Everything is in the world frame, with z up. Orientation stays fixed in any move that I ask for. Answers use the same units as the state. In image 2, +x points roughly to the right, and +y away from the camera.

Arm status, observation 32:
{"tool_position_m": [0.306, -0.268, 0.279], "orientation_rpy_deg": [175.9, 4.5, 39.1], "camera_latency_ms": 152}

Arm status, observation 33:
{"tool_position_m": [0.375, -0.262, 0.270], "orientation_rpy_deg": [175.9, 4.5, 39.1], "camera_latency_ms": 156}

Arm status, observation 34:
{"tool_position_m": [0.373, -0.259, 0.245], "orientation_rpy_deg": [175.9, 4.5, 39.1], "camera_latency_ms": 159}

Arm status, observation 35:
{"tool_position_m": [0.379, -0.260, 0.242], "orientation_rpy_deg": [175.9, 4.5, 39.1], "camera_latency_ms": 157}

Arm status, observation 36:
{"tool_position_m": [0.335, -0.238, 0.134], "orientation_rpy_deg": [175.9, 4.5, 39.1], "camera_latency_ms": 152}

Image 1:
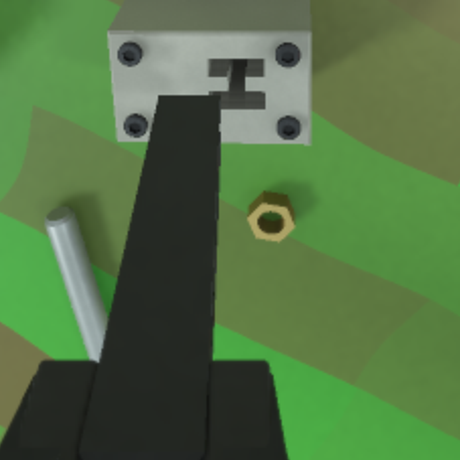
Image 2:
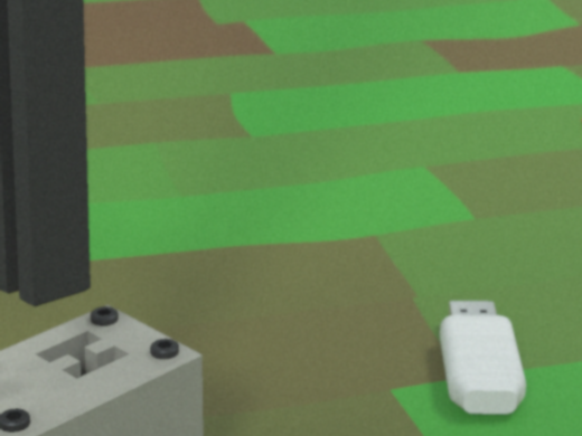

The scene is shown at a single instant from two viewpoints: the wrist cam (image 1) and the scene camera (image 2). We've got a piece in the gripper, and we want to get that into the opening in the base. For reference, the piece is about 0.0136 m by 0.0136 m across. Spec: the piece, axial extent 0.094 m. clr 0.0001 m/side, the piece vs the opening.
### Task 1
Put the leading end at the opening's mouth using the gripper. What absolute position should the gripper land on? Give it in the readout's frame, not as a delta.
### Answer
[0.342, -0.232, 0.116]
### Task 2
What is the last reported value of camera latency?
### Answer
152 ms
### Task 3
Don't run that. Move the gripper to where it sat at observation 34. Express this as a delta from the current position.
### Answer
[0.038, -0.021, 0.111]
